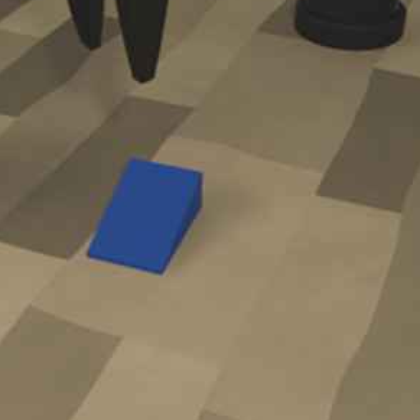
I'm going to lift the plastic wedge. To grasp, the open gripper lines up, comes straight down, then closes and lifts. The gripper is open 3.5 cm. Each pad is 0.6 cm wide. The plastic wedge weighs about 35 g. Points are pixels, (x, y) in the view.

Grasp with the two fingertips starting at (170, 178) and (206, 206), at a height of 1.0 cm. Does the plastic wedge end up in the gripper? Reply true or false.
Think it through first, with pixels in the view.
Way in: clear.
The fingers overlap it by 1.5 cm from their tips.
They meet a corner or a slope.
That's too steep for friction to hold.
Answer: false
